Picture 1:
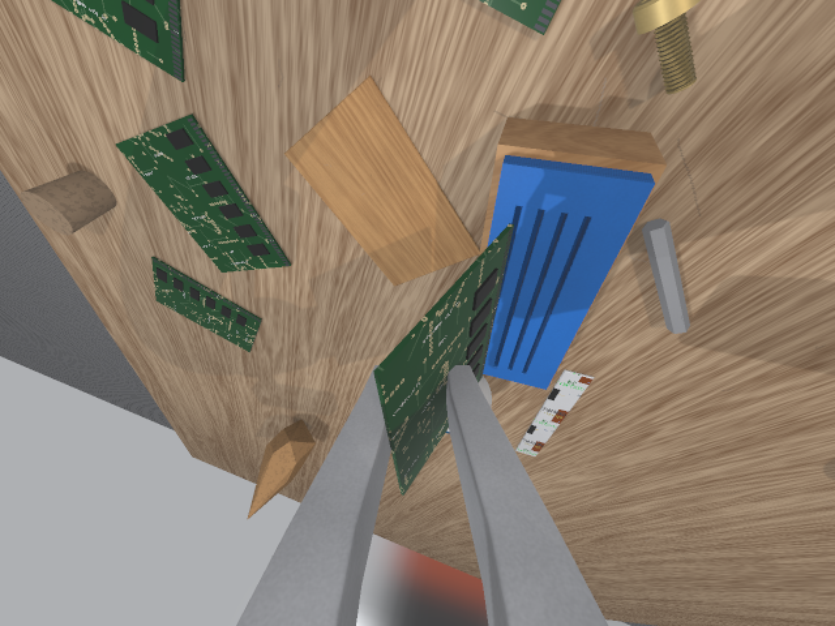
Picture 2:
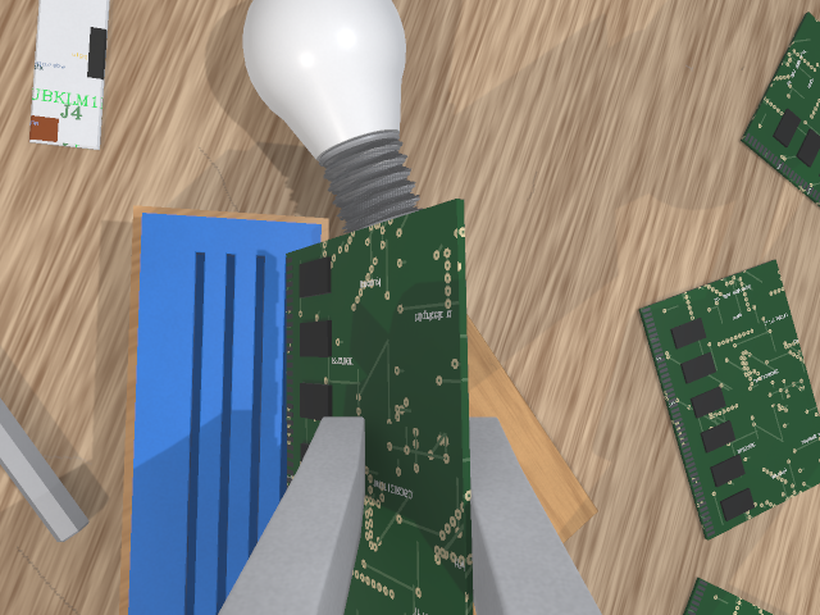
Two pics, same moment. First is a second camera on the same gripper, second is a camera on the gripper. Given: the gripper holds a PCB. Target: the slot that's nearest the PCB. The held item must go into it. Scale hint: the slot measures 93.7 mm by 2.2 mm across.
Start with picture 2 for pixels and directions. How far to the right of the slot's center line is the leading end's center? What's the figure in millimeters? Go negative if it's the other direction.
0.0
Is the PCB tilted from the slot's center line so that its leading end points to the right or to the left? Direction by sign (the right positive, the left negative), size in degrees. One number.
-19
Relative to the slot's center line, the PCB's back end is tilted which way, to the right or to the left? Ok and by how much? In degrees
19 degrees right
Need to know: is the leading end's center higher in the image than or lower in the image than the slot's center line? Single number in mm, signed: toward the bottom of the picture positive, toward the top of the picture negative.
0.0
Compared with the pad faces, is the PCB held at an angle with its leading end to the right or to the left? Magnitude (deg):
35 degrees left
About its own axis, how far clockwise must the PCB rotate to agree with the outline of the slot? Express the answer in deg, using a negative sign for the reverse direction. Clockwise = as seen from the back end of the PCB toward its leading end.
1
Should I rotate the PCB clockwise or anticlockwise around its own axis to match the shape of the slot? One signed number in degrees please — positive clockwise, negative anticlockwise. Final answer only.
1
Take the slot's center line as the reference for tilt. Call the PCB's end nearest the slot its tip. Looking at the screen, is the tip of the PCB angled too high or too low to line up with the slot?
Too low
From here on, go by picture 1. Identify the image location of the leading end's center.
(492, 318)
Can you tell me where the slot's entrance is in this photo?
(496, 302)
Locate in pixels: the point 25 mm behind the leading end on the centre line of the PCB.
(462, 358)
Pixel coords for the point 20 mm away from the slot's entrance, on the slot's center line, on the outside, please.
(489, 335)
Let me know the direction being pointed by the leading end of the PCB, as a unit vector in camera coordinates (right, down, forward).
[0.57, -0.60, 0.55]
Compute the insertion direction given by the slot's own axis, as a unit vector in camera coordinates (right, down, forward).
[0.28, -0.68, 0.67]
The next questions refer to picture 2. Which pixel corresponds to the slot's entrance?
(285, 434)
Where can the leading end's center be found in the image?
(289, 440)
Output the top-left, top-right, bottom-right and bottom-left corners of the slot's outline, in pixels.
(285, 263), (293, 263), (285, 608), (277, 609)
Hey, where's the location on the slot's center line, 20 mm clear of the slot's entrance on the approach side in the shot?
(293, 447)
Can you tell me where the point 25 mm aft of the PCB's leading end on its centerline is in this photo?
(337, 452)
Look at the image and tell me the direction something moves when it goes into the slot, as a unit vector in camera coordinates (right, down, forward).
[-0.28, 0.04, 0.96]
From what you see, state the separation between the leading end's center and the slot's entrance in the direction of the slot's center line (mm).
9.8
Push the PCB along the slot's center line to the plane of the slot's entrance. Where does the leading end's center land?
(285, 434)
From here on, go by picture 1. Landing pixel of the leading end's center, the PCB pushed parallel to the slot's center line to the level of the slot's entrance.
(496, 302)
